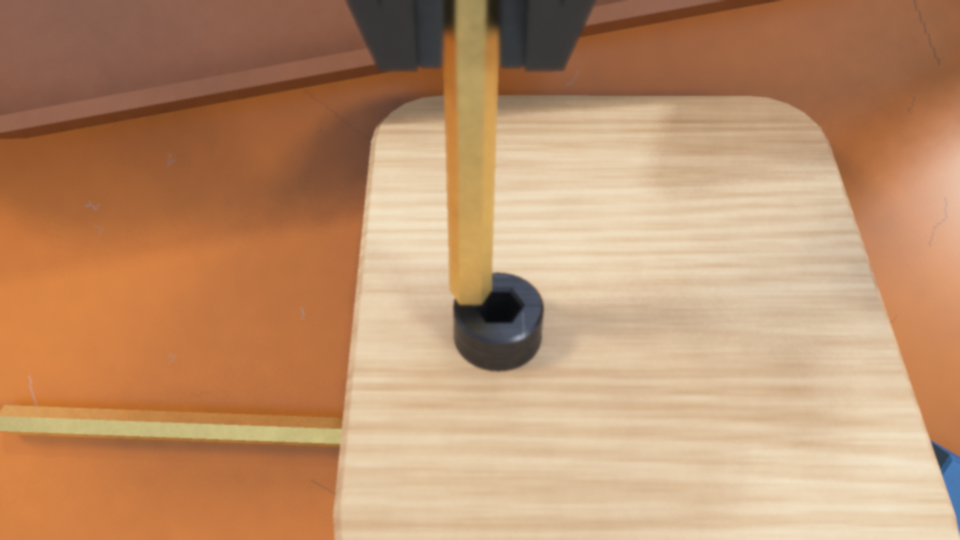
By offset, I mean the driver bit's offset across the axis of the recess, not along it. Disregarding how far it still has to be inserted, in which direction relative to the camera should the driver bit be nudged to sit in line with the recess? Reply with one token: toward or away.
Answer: toward

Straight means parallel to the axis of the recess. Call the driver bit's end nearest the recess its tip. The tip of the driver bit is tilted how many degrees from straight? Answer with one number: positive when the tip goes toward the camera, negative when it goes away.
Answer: -1.9°

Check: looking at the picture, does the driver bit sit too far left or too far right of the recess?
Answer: Too far left

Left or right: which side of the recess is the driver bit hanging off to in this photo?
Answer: left
